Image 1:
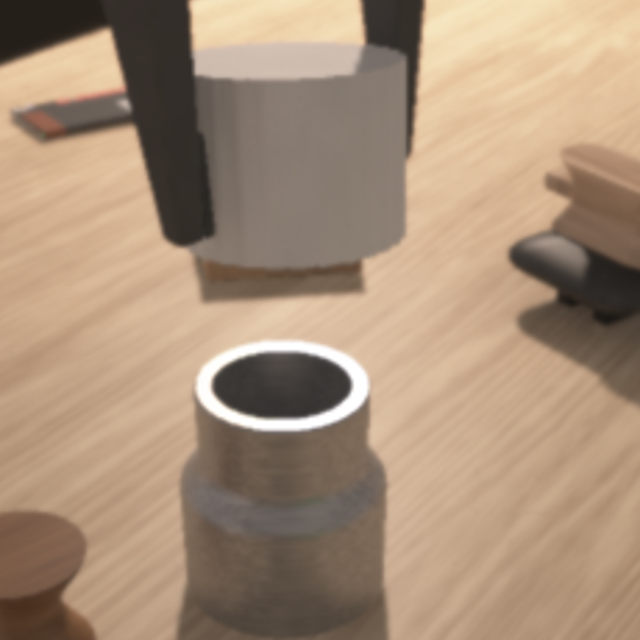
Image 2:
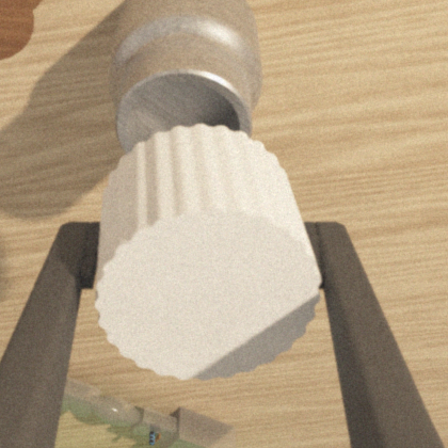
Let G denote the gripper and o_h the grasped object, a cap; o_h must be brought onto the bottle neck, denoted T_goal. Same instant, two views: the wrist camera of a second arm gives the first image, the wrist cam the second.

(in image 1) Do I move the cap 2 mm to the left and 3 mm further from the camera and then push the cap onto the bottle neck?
No. That move goes the wrong way. Tilt the cap's rear end 8 deg nearer to the camera, pivoting on its leading end. Shift the cap 2 mm to the left and 3 mm nearer to the camera. Then slide it straight on.

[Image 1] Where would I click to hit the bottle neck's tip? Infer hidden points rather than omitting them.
(282, 383)

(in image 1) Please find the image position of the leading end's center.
(292, 235)

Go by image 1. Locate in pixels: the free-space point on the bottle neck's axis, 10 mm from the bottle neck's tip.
(281, 338)

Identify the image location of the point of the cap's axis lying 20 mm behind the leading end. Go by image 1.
(287, 121)

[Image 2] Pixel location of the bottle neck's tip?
(183, 130)

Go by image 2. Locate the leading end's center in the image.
(197, 207)

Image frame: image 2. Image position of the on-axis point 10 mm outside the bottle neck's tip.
(182, 154)

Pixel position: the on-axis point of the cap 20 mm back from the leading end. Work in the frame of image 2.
(204, 265)

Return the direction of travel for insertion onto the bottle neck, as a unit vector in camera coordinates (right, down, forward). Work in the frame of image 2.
[0.00, -0.63, 0.78]

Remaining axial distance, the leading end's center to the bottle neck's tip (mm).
30 mm

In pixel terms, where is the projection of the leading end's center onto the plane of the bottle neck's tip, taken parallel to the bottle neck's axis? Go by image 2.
(197, 129)

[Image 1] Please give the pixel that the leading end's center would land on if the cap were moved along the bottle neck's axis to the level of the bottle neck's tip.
(294, 376)

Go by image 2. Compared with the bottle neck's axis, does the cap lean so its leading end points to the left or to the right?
left

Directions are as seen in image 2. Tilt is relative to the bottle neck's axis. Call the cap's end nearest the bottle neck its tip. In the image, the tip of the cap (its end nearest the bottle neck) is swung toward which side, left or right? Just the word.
left

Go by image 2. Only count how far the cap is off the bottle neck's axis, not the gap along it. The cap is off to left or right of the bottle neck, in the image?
Right
